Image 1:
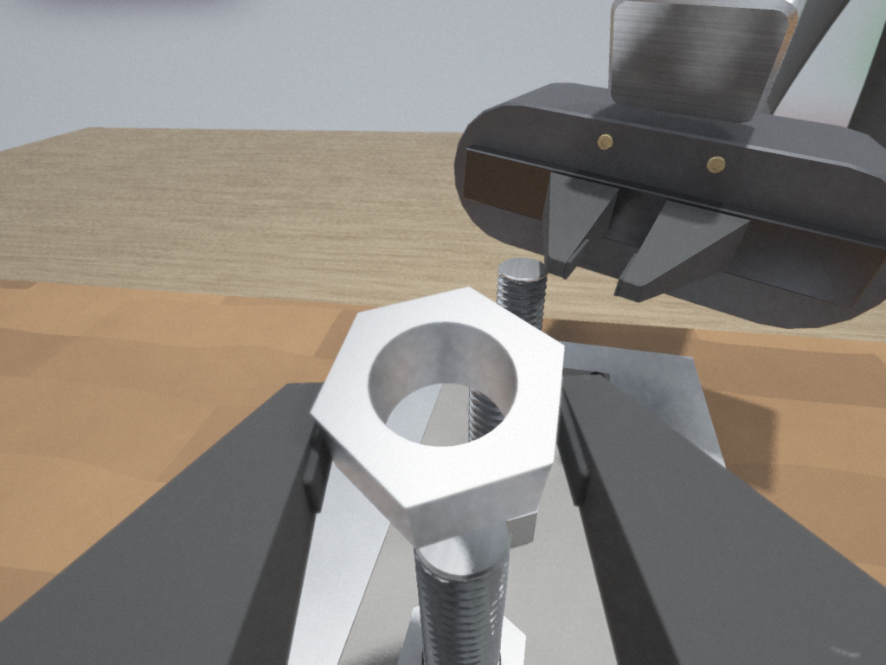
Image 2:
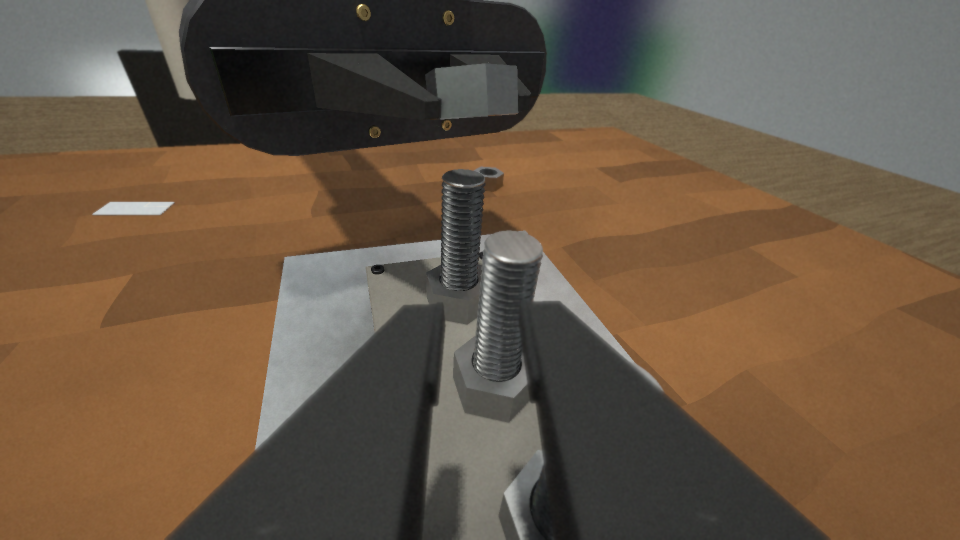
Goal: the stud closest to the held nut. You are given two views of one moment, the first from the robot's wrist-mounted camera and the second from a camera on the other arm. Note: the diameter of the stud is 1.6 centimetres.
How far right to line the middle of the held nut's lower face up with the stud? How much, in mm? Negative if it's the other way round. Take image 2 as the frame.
-2.0

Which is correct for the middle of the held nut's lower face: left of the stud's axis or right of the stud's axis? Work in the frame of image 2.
Right

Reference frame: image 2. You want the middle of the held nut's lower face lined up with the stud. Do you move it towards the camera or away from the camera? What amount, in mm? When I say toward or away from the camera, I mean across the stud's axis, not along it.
Towards, 0.6 mm

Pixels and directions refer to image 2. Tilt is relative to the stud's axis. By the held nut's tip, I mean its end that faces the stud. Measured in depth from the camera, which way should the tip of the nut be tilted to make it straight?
Away from the camera

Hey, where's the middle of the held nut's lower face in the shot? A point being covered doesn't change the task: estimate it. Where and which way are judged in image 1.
[446, 436]

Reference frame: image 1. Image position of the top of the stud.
[461, 529]

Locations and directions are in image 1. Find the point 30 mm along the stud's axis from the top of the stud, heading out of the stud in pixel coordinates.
[461, 383]

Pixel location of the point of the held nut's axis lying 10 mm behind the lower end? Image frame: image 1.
[443, 395]

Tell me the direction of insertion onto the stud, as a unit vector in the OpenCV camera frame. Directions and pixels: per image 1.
[0.02, 0.82, 0.57]

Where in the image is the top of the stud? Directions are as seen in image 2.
[463, 176]

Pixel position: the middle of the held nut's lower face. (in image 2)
[473, 117]

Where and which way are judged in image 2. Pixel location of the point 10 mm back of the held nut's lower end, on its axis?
[470, 83]

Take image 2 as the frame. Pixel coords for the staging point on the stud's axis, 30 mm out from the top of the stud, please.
[468, 84]

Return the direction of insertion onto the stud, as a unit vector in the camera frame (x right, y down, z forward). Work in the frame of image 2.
[-0.07, 0.81, 0.58]

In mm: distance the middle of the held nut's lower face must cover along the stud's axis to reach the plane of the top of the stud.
20.3 mm

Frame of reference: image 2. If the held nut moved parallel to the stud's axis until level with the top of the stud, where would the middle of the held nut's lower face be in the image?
[469, 176]

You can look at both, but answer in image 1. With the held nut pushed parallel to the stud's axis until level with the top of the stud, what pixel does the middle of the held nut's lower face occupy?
[448, 526]
